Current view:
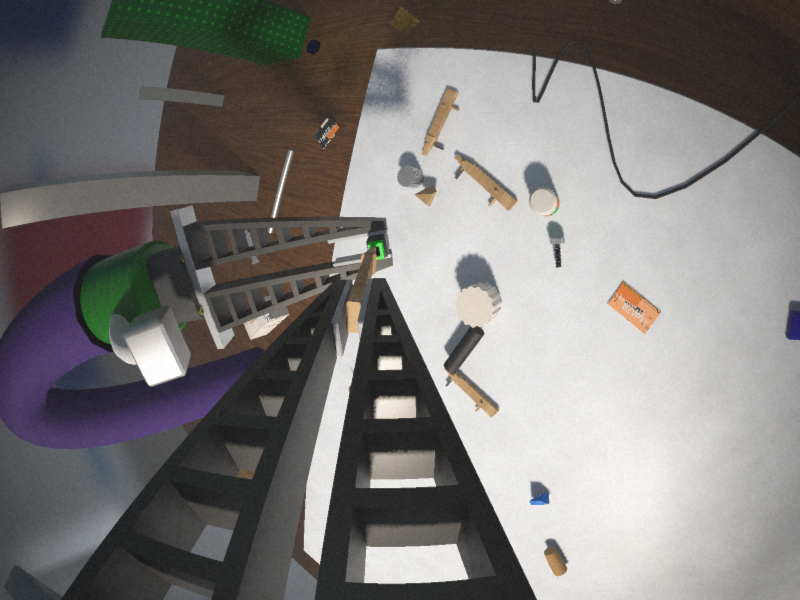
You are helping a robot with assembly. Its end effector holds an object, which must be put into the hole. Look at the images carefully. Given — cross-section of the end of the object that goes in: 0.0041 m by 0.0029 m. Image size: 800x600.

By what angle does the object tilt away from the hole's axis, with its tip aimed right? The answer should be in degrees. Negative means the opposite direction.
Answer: -1

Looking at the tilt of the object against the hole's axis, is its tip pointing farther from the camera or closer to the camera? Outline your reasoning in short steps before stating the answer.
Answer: If it were straight, the object would be seen about 16° from end-on
It's seen about 19° from end-on
Its tail end leans 19 - 16 = 3° farther from the camera, so its tip points closer to the camera
Final answer: Closer

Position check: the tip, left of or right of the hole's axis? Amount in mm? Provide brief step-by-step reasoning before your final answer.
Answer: Tip at (372, 251), hole at (375, 251)
Gap along the axis ≈ 1.2 mm
Pushed straight in, it lands at (372, 250)
Its miss has a component of 3.4 px left
Scale that way ≈ 2.11 px/mm
Offset = 3.4 / 2.11 = 1.6 mm
Final answer: 1.6 mm left
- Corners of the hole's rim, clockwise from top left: (371, 247), (378, 246), (380, 256), (373, 257)
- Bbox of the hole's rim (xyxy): [371, 246, 380, 257]
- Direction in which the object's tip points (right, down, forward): [0.02, -0.45, 0.89]
